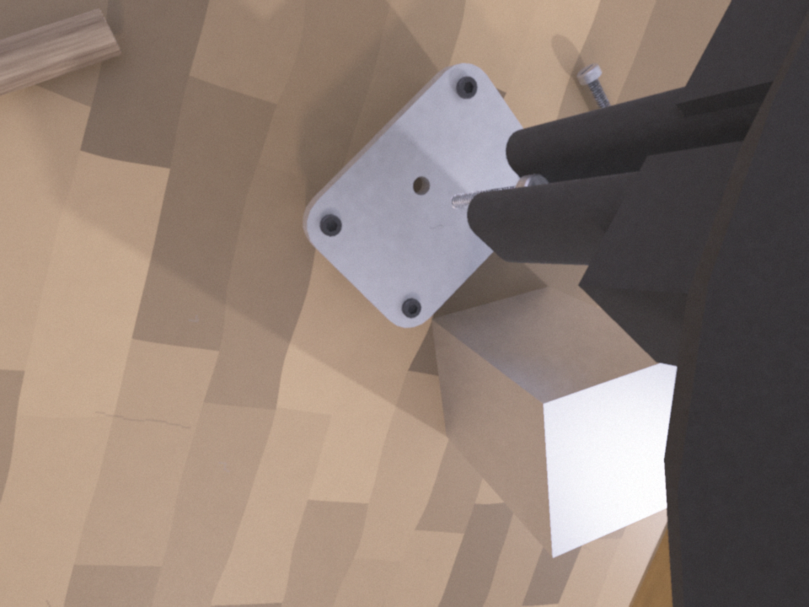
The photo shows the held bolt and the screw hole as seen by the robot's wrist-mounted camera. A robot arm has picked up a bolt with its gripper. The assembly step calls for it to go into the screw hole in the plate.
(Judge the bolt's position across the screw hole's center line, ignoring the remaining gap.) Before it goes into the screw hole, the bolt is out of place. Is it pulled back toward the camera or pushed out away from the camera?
Pushed out
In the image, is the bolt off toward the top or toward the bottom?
Bottom
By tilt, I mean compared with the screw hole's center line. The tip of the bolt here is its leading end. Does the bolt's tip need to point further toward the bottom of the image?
No
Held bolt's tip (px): (456, 201)
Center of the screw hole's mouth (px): (421, 185)
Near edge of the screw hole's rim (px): (413, 183)
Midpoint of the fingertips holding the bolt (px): (516, 196)
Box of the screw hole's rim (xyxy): [412, 176, 430, 195]
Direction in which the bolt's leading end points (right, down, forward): [-0.50, -0.09, 0.86]
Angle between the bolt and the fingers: 0.0°
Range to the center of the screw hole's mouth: 12.9 cm
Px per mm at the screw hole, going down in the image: 4.7
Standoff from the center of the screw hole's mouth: 17 mm
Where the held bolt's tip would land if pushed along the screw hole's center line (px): (423, 192)
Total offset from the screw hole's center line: 1 mm
